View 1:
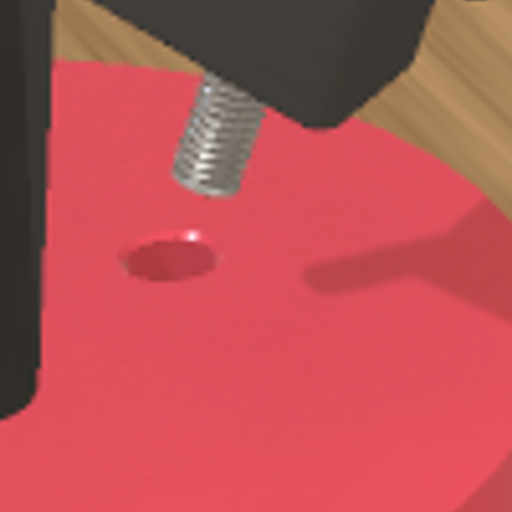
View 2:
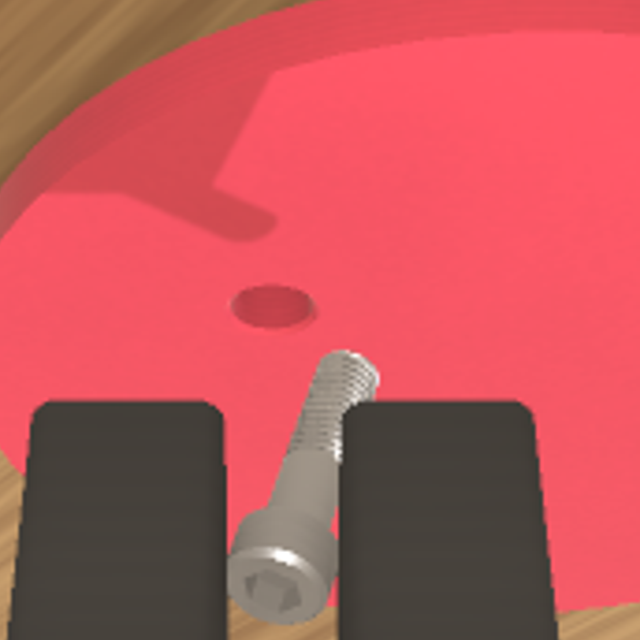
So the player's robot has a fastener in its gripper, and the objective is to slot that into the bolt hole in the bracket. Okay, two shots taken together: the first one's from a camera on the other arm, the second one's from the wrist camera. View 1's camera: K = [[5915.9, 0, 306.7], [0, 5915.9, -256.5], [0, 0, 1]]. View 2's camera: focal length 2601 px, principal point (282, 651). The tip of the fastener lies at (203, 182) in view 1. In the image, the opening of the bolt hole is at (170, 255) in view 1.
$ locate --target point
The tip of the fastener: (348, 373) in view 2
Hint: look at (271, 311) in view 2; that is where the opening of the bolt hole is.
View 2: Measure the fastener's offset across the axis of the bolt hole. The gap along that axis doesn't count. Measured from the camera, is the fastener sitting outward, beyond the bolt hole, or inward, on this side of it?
Inward

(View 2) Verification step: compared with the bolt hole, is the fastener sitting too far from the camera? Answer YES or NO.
NO
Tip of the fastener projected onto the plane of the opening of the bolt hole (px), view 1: (212, 312)
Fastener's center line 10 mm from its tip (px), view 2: (309, 486)
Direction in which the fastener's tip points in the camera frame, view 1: [-0.31, 0.90, 0.30]
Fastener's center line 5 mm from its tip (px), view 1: (231, 100)

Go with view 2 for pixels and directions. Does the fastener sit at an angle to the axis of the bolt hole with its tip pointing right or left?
Right

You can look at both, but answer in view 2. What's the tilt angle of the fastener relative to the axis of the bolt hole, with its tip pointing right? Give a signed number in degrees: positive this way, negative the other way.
14
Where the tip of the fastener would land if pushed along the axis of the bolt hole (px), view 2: (347, 263)
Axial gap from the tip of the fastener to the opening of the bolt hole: 8.0 mm

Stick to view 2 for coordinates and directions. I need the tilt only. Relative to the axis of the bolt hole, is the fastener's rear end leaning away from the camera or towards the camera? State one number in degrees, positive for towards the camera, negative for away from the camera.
16

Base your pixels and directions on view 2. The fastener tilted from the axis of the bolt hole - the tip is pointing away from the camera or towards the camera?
Away
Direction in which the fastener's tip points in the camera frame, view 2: [0.24, -0.73, 0.64]
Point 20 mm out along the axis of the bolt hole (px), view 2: (271, 589)
